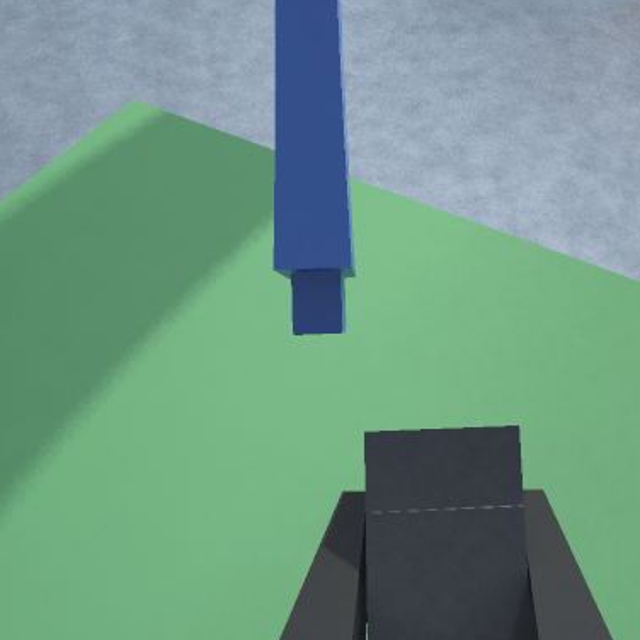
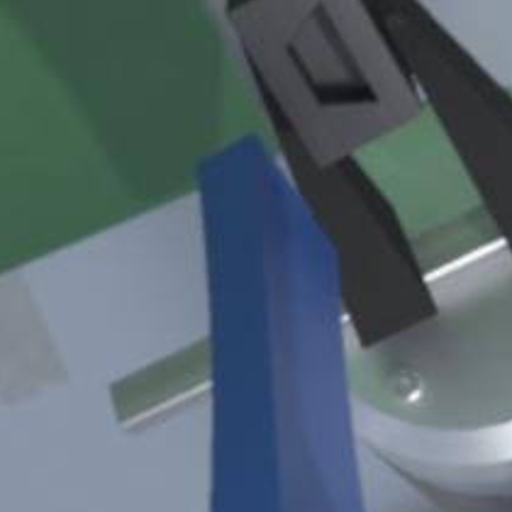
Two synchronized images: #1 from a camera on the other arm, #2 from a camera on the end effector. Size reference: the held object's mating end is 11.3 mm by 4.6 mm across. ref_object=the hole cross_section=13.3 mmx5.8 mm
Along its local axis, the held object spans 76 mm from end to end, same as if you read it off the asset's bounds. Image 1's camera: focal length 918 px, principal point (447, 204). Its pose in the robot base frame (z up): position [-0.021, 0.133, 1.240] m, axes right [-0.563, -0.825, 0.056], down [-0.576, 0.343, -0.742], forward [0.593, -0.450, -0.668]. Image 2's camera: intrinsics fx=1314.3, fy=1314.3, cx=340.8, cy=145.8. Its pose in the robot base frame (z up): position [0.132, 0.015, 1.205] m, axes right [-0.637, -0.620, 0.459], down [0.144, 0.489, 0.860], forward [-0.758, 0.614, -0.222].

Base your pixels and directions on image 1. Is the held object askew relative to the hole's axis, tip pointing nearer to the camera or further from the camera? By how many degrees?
6 degrees further

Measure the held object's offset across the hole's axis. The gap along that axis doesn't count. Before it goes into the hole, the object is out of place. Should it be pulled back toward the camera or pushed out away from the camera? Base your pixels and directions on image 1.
Pushed out

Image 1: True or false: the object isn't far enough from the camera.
True
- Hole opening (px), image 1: (436, 429)
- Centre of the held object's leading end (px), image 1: (320, 333)
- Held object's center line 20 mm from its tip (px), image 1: (314, 125)
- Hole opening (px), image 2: (326, 65)
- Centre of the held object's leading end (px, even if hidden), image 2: (266, 182)
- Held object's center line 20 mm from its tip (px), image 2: (275, 288)
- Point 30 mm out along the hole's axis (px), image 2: (339, 174)
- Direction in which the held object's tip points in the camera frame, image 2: [-0.09, -0.48, 0.87]
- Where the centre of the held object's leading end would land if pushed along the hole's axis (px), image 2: (266, 149)
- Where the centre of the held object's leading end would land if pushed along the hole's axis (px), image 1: (320, 433)
